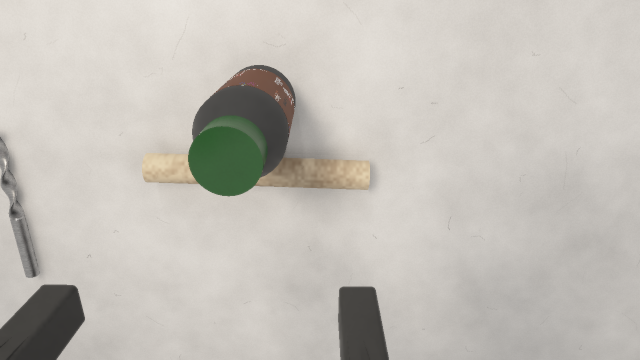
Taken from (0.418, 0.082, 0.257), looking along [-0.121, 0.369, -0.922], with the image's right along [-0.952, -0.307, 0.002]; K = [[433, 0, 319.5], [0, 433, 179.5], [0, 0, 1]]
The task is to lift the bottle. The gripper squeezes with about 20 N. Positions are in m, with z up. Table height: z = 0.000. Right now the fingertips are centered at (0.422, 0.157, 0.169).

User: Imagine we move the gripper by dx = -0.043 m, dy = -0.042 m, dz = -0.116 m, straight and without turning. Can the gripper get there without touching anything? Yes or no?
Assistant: No

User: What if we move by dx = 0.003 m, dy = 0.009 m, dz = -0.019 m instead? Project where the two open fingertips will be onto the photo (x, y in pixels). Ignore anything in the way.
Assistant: (102, 281) and (317, 283)

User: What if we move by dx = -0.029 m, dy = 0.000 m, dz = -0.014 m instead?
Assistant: (209, 297) and (432, 298)
